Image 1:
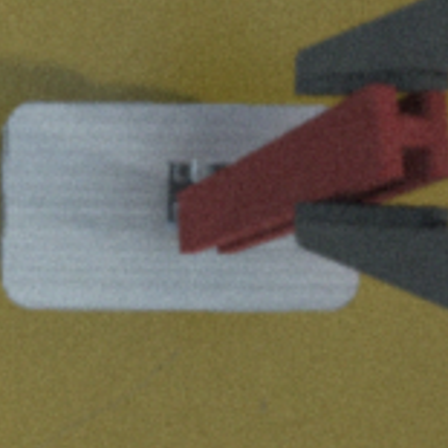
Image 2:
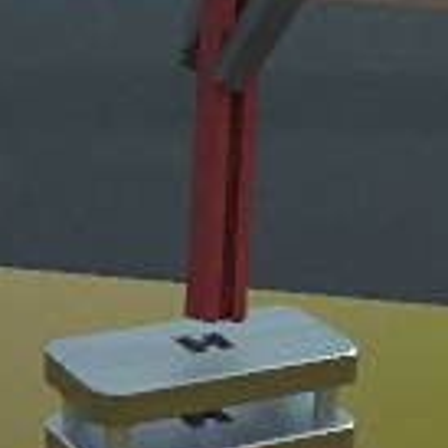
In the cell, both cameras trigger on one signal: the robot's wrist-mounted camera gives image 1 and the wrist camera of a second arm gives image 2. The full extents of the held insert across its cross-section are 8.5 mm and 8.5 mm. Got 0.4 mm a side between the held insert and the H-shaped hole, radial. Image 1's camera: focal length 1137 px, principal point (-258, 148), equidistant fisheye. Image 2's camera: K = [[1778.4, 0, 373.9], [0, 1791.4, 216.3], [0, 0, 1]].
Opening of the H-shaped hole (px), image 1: (199, 194)
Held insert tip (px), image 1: (204, 224)
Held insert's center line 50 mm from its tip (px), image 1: (363, 153)
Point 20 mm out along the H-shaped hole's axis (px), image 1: (228, 199)
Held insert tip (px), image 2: (215, 320)
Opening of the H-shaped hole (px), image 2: (205, 341)
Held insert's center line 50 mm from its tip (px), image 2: (229, 53)
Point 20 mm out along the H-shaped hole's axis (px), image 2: (207, 240)
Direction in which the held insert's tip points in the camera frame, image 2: [-0.06, 1.00, 0.04]
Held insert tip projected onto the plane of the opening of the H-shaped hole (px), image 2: (214, 348)
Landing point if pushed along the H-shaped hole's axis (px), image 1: (197, 222)

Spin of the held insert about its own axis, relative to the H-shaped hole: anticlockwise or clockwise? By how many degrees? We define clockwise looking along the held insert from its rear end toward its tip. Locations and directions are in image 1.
Anticlockwise, 0.7°

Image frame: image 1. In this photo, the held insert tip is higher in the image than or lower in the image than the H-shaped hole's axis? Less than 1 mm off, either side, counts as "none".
Lower

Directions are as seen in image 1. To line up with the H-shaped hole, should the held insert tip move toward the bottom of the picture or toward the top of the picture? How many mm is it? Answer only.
Up, 4.0 mm

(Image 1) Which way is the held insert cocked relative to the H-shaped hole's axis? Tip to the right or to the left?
Left

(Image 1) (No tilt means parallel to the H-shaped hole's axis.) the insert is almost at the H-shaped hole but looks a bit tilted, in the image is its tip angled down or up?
its tip is angled down.

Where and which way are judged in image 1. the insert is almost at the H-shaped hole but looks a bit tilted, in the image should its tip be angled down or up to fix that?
its tip should be angled up.

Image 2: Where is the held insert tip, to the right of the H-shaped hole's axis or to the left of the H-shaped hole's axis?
Right

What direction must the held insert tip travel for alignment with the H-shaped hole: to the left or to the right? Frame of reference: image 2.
Left

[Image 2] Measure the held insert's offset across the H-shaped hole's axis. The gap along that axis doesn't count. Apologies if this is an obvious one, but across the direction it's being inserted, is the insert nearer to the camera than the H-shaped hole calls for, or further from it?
nearer

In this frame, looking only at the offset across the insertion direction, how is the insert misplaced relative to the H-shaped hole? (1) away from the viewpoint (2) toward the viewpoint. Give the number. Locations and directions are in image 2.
2
